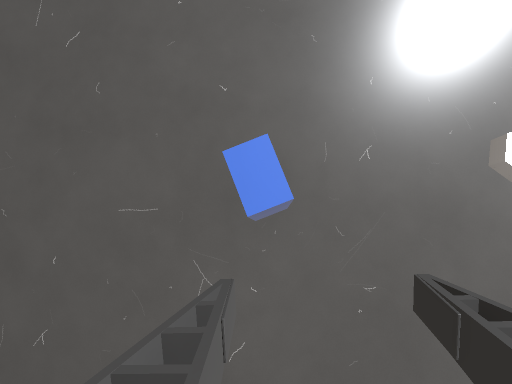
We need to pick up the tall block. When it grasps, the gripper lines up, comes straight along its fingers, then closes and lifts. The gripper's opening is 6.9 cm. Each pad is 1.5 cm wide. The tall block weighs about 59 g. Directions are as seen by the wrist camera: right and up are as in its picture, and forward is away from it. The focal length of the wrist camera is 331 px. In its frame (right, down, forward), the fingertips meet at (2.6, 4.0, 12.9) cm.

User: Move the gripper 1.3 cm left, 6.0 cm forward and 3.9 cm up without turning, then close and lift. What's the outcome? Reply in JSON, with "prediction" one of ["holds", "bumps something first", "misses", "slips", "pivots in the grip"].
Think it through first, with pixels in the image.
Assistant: Open fingertips: (218, 196) and (339, 192)
Their height above the table: 4.8 cm
Way in: clear.
The fingers overlap it by 2.9 cm from their tips.
Width at the pads: 3.1 cm
Once gripped, the pads press on it about 5° from head-on.
Weight: about 59 g
Center of mass: (260, 184)
The pads can hold that.
Answer: {"prediction": "holds"}
